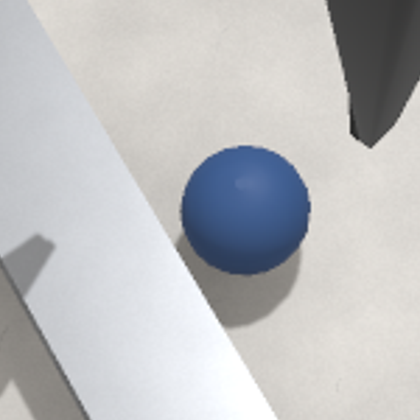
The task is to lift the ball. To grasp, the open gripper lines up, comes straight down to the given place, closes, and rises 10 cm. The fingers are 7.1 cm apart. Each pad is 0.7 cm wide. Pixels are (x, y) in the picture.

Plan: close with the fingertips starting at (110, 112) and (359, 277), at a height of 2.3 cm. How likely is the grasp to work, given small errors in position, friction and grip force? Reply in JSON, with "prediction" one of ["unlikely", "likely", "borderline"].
{"prediction": "borderline"}
